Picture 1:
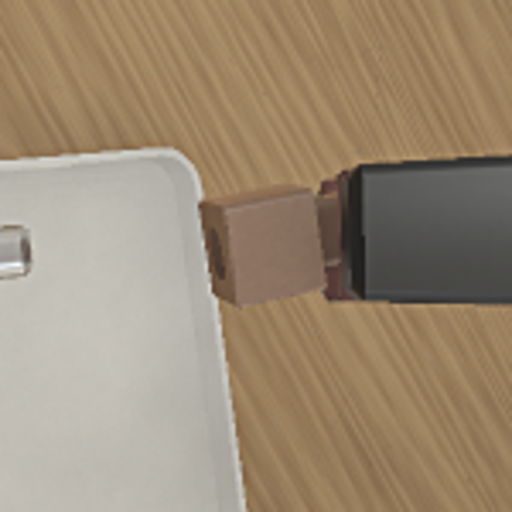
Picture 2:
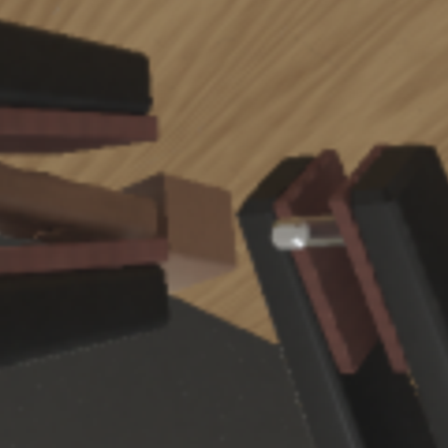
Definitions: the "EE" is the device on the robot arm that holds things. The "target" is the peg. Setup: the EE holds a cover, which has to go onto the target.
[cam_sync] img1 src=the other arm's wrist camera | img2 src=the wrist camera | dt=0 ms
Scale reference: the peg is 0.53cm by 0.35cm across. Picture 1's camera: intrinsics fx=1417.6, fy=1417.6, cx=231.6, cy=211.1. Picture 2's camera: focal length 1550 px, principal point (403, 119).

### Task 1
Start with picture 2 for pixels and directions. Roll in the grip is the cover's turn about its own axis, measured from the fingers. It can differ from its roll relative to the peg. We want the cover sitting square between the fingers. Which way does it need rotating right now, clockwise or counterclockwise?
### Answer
It needs rotating clockwise, by 11.5°.
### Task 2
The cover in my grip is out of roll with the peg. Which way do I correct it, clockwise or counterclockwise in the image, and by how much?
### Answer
Clockwise, by 9.5°.
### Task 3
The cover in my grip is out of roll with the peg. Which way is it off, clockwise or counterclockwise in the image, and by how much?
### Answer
Counterclockwise, by 9.5°.
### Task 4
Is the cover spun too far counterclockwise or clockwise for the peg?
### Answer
Counterclockwise
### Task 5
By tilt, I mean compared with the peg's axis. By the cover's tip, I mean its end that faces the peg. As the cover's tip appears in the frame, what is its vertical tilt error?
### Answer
Tip tilted down
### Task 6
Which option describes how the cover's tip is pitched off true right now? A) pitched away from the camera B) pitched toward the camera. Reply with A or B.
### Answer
B
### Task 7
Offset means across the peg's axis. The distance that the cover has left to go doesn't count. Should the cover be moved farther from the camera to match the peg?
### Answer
Yes
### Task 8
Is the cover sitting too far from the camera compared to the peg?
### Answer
No
